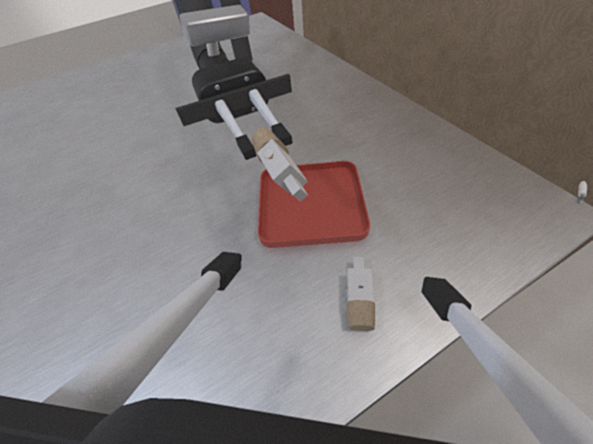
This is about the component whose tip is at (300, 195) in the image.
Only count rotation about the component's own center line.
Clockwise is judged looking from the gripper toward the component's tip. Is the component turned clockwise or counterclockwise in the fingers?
Clockwise
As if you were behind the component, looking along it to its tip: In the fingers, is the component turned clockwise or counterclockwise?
Clockwise
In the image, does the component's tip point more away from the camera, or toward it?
Toward
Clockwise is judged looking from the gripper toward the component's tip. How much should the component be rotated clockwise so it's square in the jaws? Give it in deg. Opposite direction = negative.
-29
